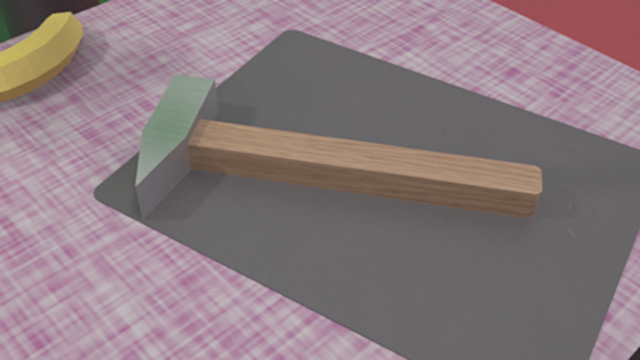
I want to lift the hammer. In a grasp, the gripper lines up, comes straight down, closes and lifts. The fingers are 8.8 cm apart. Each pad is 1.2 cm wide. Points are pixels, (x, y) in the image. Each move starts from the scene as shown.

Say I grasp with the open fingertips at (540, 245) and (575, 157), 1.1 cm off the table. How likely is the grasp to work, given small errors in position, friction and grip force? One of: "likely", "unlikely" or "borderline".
unlikely

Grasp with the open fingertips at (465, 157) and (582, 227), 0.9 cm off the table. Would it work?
No

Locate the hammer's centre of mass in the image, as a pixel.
(196, 137)
